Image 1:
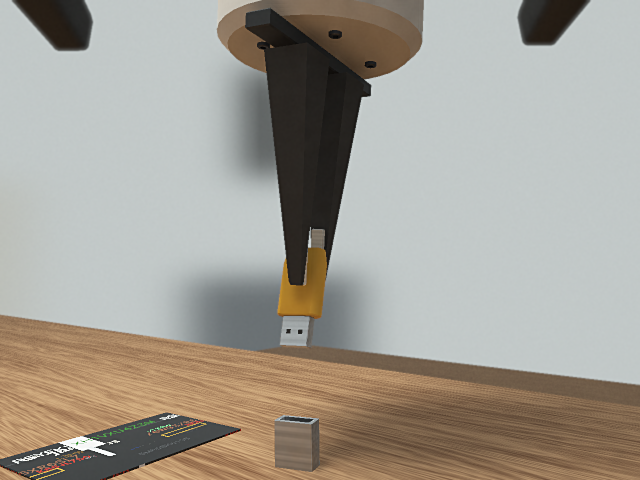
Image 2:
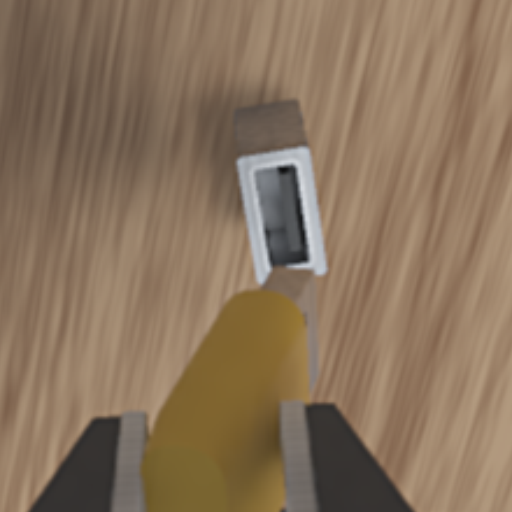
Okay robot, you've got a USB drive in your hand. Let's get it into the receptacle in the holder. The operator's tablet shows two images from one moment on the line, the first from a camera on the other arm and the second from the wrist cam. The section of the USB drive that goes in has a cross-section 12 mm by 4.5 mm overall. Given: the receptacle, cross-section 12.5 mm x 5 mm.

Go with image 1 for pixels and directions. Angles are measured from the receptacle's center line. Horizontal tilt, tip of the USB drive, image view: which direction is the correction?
Right
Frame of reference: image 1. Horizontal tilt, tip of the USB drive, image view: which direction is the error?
Left
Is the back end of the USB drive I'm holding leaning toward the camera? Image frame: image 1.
No.
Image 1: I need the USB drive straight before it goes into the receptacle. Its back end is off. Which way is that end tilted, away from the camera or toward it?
Away from the camera.
